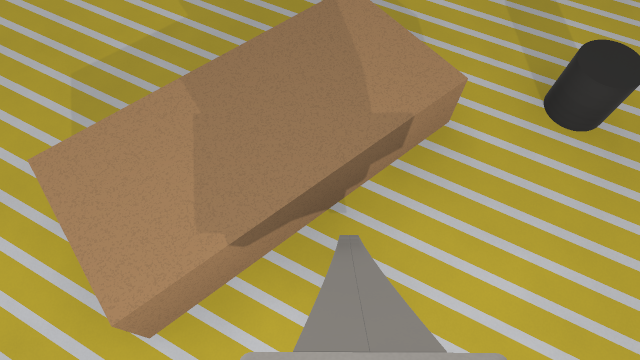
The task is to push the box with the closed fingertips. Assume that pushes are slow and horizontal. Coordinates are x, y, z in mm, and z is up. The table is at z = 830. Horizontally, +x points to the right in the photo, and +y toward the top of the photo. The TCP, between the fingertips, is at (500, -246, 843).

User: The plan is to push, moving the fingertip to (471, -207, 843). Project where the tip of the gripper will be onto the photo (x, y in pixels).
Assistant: (287, 168)

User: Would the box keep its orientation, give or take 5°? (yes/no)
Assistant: yes

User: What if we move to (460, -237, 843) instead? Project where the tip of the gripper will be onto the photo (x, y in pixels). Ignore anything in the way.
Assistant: (263, 225)

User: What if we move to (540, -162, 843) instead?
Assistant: (415, 96)

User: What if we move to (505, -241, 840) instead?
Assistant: (357, 234)

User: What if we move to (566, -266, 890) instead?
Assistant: (555, 252)
